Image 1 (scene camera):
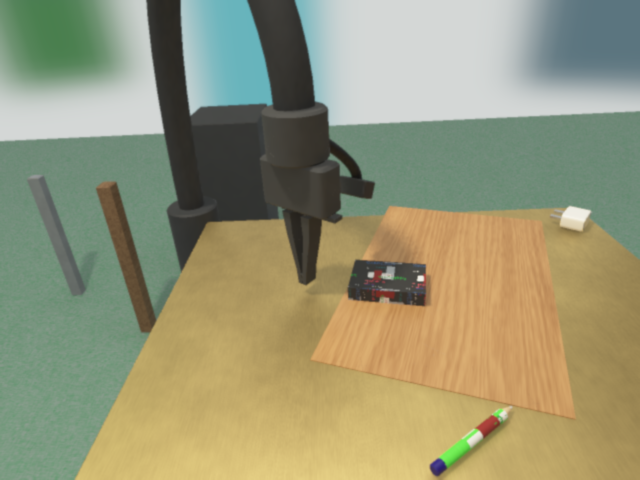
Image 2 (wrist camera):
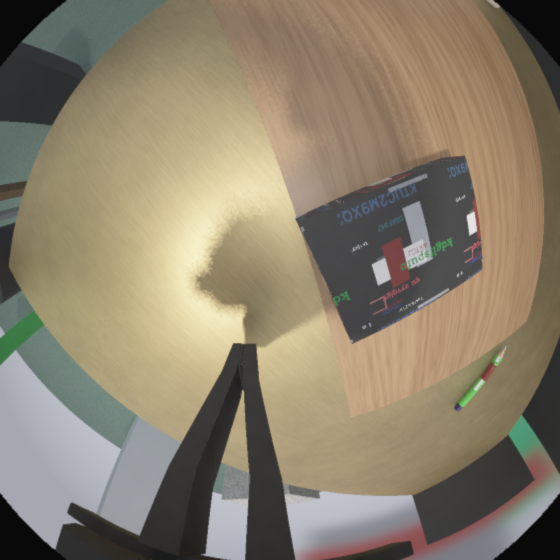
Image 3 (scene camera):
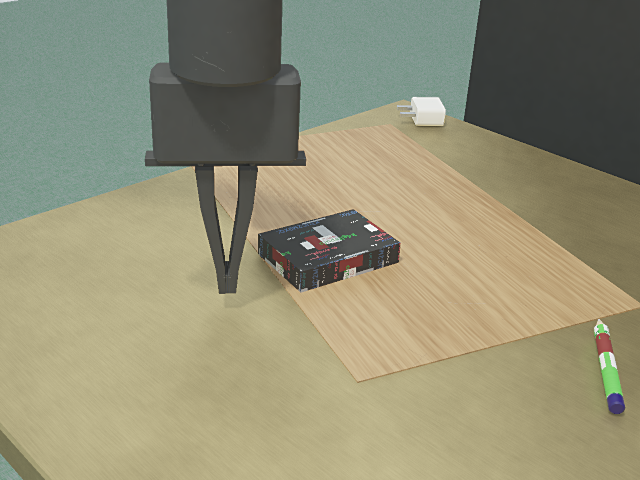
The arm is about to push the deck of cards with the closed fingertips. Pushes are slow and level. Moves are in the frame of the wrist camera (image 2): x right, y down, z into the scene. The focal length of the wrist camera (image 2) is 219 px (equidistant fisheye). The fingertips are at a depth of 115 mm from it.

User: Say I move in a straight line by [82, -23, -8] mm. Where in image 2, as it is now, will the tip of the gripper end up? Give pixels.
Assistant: [396, 315]

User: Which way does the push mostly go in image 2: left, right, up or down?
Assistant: right

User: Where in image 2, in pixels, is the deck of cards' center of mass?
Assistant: [408, 244]

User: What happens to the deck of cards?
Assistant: It slides, and turns counterclockwise by about 25° (seen from above).

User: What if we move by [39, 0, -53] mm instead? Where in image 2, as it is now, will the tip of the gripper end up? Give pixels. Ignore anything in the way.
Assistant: [340, 409]
